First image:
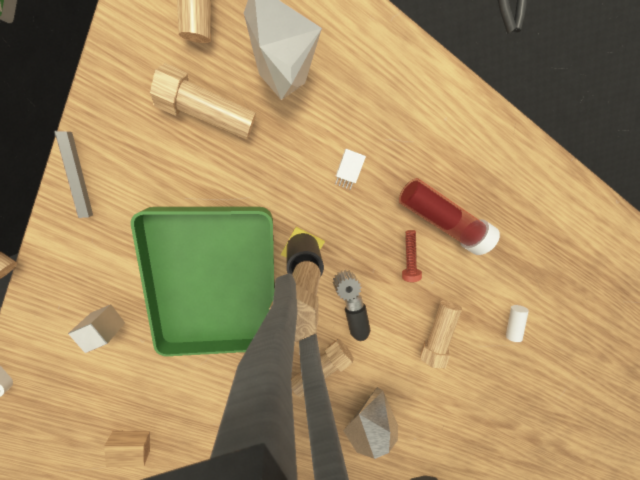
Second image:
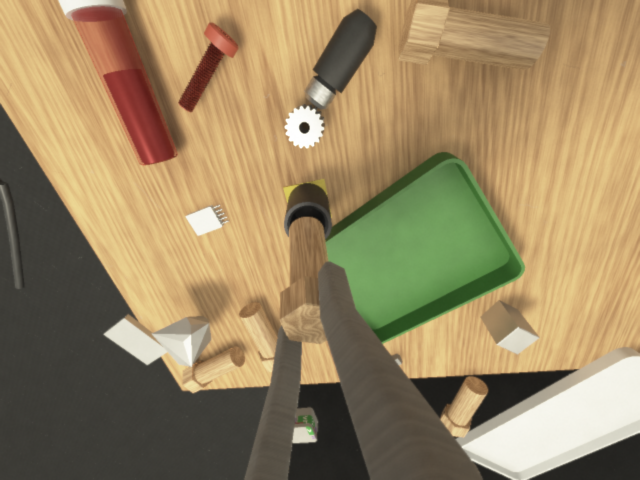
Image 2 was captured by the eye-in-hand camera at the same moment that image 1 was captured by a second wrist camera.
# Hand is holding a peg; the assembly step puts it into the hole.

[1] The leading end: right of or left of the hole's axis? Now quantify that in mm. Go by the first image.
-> Right, 0.9 mm
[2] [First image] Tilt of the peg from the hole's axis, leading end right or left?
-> Right
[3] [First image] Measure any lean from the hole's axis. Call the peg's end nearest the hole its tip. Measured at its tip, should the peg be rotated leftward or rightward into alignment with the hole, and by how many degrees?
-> Leftward, 10°
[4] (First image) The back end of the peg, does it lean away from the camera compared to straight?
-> No
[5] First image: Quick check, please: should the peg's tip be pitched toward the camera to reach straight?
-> Yes
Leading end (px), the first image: [307, 273]
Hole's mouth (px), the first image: [305, 268]
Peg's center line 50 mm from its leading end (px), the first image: [297, 304]
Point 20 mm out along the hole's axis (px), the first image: [306, 280]
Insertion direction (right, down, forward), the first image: [-0.07, -0.41, 0.91]
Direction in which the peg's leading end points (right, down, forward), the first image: [0.11, -0.33, 0.94]
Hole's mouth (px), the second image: [307, 225]
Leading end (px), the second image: [306, 231]
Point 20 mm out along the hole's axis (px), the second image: [307, 238]
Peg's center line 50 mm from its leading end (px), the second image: [311, 292]
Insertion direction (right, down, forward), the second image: [0.00, -0.49, 0.87]
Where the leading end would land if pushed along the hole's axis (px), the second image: [306, 224]
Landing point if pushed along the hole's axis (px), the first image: [306, 267]
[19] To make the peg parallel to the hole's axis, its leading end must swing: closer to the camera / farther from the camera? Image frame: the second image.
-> Farther
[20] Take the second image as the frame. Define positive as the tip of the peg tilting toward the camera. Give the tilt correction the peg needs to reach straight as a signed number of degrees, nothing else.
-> -11
